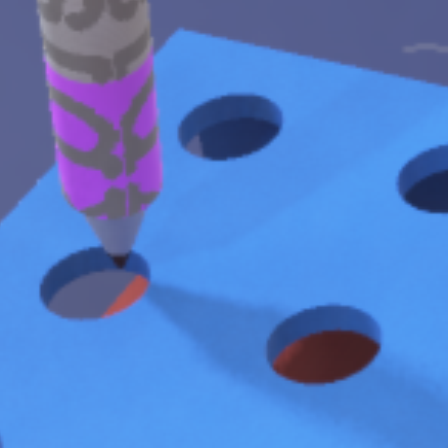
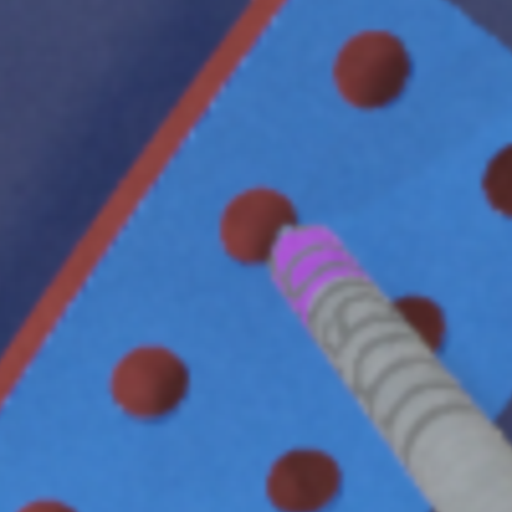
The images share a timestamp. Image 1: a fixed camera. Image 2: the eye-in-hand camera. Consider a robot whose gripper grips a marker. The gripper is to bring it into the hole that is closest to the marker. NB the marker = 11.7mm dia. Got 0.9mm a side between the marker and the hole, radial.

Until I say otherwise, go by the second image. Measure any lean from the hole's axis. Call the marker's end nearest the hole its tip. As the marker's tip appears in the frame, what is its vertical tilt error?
Tip tilted up

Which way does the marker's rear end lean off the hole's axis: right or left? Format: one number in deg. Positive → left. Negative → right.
-6
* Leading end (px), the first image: (120, 264)
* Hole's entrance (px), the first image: (95, 282)
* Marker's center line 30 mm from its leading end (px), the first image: (101, 81)
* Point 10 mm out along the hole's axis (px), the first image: (78, 216)
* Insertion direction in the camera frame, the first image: [0.15, 0.75, 0.64]
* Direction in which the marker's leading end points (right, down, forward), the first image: [0.02, 0.65, 0.76]
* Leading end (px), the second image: (282, 229)
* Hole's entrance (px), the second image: (260, 228)
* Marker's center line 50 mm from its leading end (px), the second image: (377, 354)
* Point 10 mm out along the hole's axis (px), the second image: (268, 240)
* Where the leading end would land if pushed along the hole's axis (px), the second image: (281, 227)
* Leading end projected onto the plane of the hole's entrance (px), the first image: (123, 276)
